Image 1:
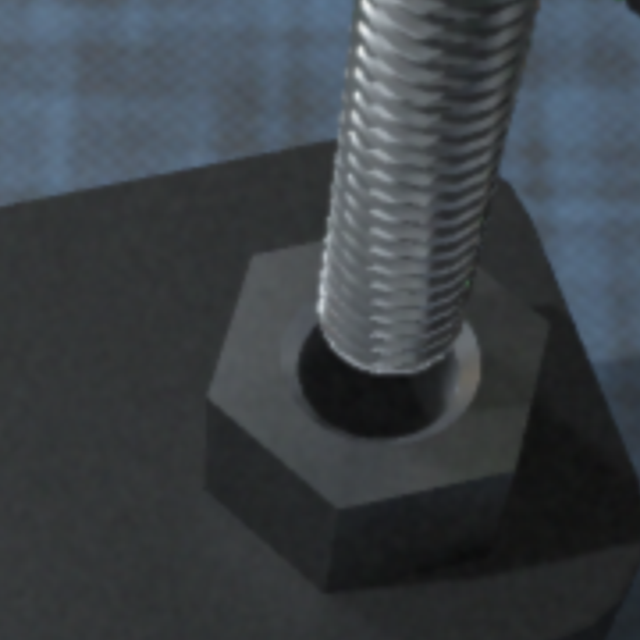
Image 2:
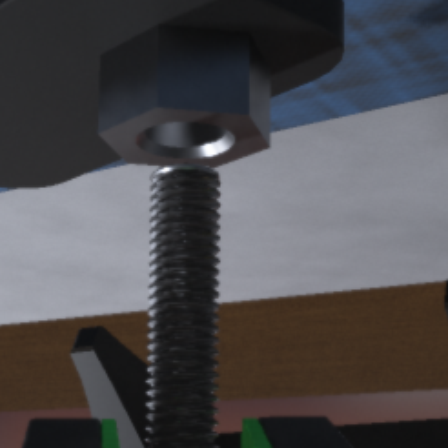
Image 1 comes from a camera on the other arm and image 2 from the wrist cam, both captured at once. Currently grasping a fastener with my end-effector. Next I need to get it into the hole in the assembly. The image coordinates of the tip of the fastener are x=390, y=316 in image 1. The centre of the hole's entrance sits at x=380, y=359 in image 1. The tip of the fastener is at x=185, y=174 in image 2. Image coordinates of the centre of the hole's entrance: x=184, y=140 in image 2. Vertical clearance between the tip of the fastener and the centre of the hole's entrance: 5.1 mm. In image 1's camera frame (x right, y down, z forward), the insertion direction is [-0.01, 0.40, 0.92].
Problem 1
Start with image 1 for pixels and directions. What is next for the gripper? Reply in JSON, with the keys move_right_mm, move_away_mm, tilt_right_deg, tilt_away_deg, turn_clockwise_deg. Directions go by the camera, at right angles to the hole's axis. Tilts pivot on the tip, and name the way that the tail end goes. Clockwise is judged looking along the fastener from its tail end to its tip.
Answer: {"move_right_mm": -0.1, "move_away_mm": 0.1, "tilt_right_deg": 0, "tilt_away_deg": 0, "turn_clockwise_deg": 0}
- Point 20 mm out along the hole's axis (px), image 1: x=415, y=163
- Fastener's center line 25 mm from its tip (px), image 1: x=439, y=39
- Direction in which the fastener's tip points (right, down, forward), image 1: [-0.01, 0.40, 0.92]
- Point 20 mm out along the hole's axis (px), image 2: x=183, y=277
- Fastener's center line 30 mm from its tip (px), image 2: x=182, y=385
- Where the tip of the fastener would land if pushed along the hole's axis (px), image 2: x=185, y=140
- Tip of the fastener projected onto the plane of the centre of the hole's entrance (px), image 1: x=382, y=360

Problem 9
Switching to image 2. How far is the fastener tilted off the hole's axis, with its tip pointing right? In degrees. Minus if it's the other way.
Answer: 0.0
